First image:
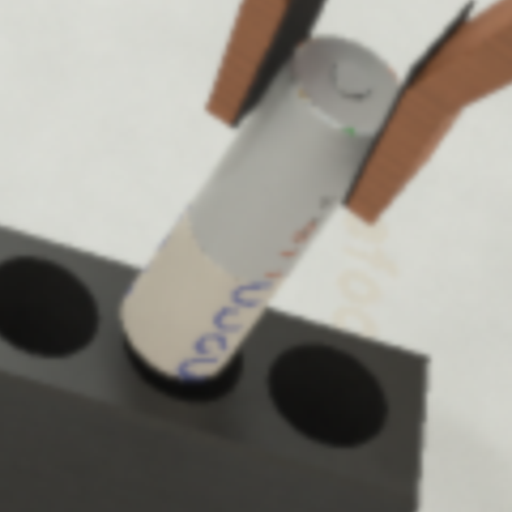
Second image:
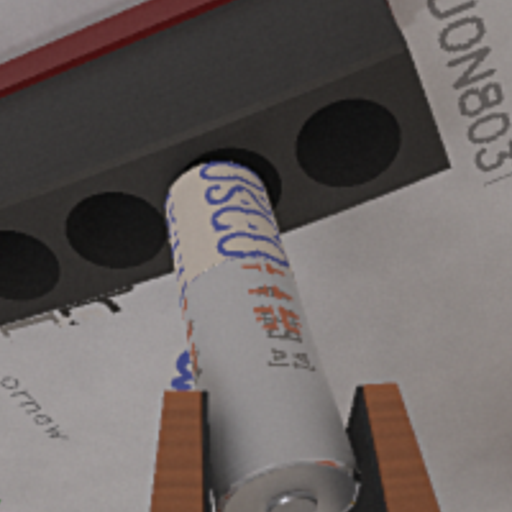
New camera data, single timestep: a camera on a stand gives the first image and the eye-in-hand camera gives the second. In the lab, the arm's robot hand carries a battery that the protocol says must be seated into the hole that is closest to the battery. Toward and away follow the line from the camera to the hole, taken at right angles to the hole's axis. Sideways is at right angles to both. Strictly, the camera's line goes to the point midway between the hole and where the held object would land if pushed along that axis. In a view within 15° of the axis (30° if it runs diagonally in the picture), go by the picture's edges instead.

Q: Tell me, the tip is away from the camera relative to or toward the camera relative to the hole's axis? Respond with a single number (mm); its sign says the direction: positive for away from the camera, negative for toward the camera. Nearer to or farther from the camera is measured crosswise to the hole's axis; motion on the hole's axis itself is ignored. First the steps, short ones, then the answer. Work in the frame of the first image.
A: The first image: tip at (175, 328), hole at (183, 350)
The second image: tip at (215, 202), hole at (229, 190)
Let g be the gap along the axis, d the offset away from the first image's camera, and s the offset to the right in the first image
s ≈ -2.6 mm
In the first image it looks 2.5 mm out along the axis: 0.65 g + 0.76 d = 2.5
In the second image it looks 2.0 mm out along the axis: 0.61 g - 0.79 d - 0.08 s = 2.0
Solving: g = 3.4 mm, d = 0.4 mm
Answer: 0.4
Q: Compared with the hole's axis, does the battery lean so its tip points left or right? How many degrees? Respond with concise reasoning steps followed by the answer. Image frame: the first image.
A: Tip at (175, 328)
50 mm back along its center line: (307, 143)
If it were straight, that would be at (271, 128)
The difference has a component of 38.7 px right
At about 6.91 px/mm, that's 38.7 / 6.91 = 5.6 mm
Its tail end leans asin(5.6 / 50) = 6° that way, so its tip points left
Answer: Left, 6°
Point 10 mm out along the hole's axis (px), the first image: (201, 312)
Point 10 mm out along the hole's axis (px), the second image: (232, 225)
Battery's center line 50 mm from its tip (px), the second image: (268, 414)
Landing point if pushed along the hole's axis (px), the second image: (215, 191)
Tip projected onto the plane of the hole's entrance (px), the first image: (169, 341)
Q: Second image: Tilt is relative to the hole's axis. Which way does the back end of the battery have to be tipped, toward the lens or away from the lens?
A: Away from the lens
